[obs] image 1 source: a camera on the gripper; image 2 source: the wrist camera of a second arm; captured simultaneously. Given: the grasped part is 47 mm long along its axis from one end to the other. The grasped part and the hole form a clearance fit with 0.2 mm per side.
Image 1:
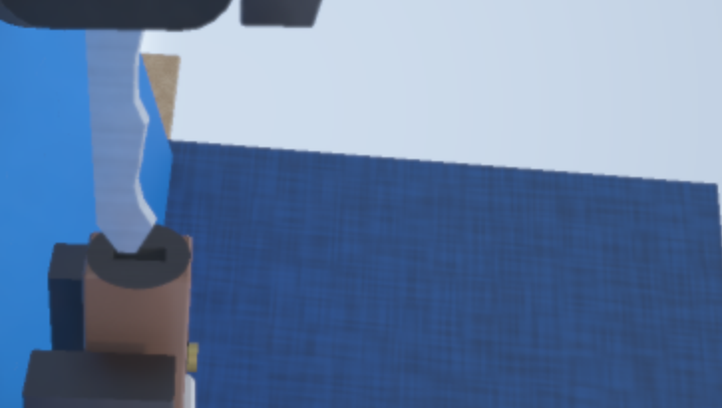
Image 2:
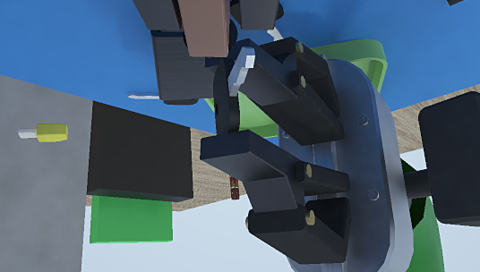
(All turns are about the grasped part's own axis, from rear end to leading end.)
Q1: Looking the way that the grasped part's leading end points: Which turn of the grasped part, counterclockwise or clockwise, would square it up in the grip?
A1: Counterclockwise
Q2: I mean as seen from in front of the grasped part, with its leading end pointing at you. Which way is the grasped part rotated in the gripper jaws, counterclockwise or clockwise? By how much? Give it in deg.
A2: Counterclockwise, 7.1°
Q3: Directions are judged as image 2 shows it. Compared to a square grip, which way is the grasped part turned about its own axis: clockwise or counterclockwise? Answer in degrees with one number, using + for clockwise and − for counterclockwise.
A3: -7.1
